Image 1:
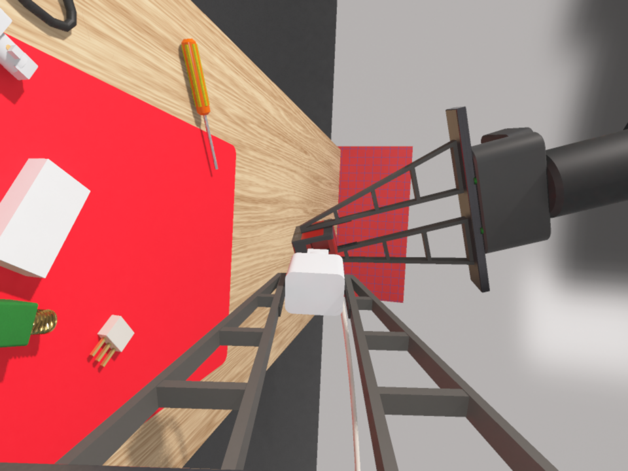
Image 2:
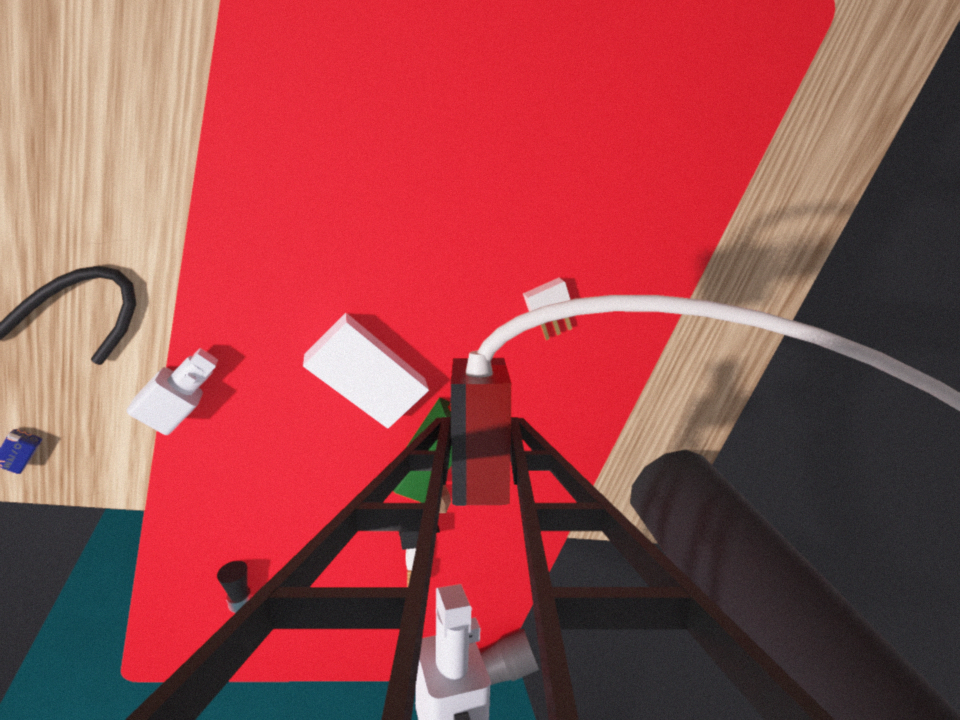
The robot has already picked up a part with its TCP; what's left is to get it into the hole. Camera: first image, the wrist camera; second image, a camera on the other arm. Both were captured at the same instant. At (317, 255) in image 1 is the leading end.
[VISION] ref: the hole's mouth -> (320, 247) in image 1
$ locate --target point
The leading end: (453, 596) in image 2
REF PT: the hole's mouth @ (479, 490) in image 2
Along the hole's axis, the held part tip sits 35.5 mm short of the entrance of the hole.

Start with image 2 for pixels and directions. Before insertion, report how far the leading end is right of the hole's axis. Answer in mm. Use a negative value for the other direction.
-8
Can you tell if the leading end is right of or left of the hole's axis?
Left
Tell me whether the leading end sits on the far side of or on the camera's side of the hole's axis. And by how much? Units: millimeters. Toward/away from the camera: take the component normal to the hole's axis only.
Camera's side, 1 mm
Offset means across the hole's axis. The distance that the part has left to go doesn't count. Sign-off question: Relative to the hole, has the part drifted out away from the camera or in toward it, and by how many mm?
In toward the camera, 1 mm
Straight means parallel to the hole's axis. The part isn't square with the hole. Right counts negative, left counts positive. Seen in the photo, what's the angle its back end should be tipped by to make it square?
-2°
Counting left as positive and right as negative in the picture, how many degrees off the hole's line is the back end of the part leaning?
2°
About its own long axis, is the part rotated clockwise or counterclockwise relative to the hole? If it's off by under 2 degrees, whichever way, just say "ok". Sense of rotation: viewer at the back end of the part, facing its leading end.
Clockwise
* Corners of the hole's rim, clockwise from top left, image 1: (310, 243), (327, 239), (330, 251), (313, 255)
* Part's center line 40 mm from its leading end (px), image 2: (450, 701)
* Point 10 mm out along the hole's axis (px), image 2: (479, 520)
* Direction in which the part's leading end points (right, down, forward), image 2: [0.03, -0.97, -0.24]
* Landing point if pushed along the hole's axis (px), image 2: (452, 492)
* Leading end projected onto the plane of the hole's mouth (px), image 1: (319, 235)
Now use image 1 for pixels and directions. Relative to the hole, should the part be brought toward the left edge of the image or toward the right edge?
It should be brought toward the right edge.
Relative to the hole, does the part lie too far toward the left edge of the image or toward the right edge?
It lies too far toward the left edge.
